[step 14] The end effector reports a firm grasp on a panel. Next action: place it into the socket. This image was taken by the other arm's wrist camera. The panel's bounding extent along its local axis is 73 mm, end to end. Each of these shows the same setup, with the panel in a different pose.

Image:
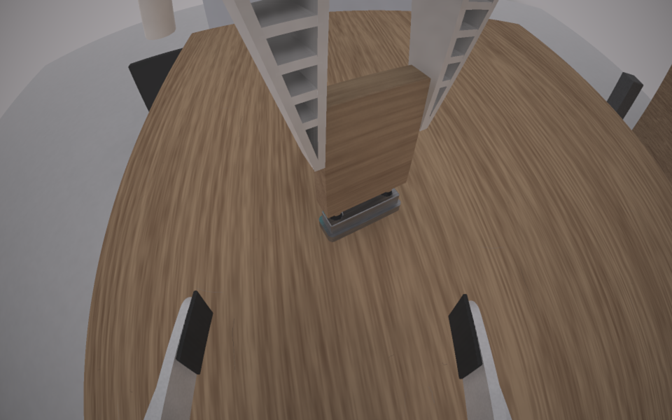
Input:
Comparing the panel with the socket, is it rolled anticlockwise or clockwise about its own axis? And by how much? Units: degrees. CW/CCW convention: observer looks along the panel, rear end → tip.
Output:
0°
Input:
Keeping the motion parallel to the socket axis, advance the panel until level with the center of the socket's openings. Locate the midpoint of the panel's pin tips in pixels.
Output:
(361, 202)

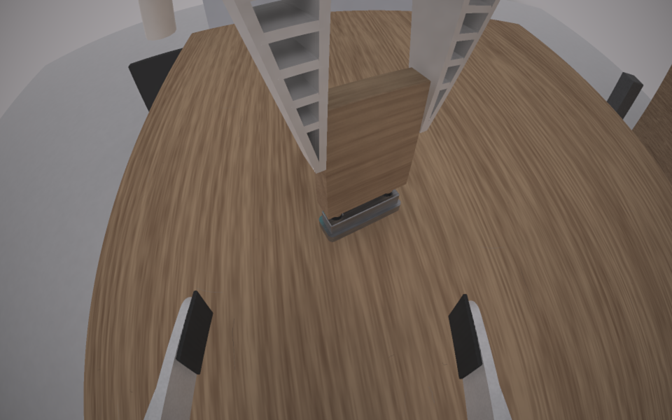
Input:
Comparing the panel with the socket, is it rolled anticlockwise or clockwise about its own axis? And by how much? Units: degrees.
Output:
0°
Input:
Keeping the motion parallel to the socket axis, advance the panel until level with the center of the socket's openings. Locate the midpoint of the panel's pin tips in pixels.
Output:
(362, 202)

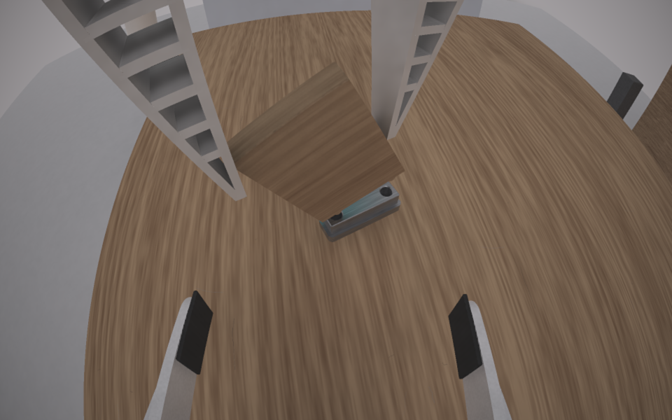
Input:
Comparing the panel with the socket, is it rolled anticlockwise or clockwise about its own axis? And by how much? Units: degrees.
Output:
clockwise, 8°
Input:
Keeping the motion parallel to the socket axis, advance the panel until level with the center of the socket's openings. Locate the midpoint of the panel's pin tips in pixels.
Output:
(362, 206)

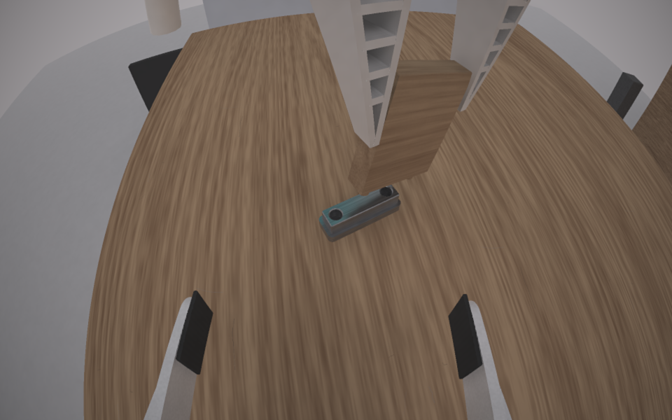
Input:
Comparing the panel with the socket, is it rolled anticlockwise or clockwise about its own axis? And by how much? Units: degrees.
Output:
anticlockwise, 2°
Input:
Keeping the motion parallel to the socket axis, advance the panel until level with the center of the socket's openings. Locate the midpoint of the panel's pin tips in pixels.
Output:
(385, 189)

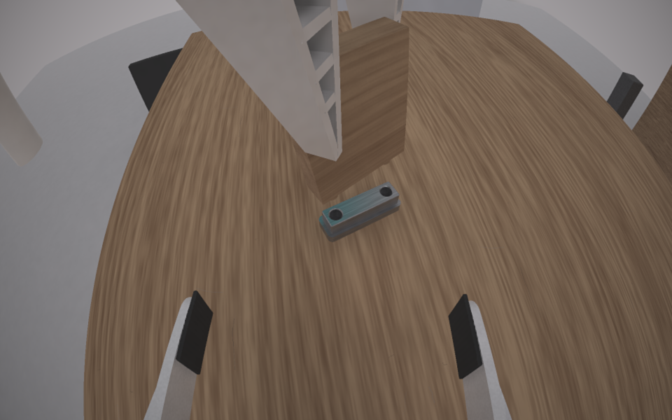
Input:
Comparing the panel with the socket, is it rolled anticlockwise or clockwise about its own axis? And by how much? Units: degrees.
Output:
anticlockwise, 7°
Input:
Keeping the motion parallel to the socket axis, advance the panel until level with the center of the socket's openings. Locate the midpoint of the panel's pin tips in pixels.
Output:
(356, 204)

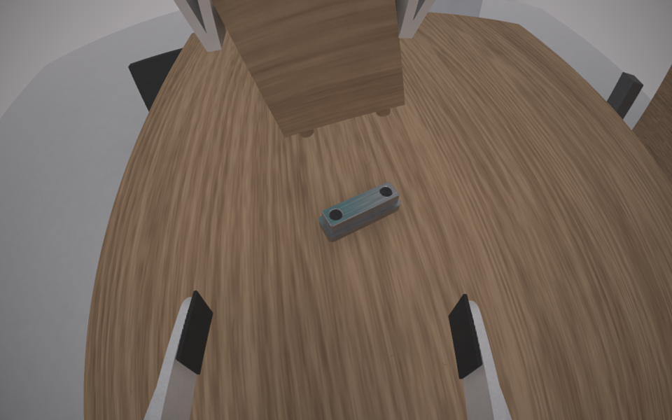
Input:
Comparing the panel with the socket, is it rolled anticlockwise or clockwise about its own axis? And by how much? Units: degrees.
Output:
clockwise, 19°
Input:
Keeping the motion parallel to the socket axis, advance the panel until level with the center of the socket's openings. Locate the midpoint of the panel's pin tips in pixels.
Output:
(343, 201)

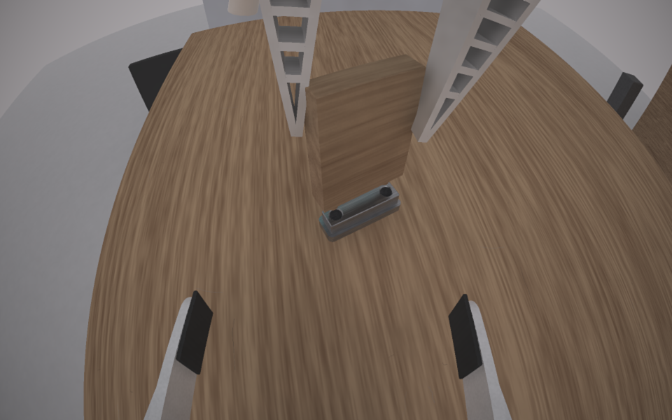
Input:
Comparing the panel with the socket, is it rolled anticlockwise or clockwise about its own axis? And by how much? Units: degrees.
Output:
anticlockwise, 2°
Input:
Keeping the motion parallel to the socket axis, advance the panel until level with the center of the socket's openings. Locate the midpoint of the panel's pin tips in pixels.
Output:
(358, 200)

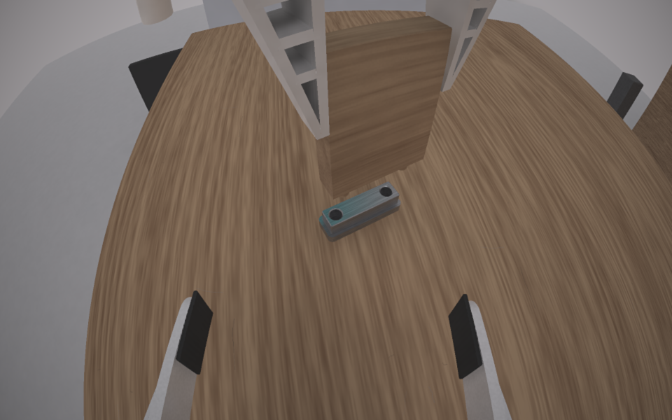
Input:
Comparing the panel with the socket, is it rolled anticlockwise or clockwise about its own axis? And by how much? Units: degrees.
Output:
0°
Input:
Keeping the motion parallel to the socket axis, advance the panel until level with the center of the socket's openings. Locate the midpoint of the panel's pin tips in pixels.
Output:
(368, 211)
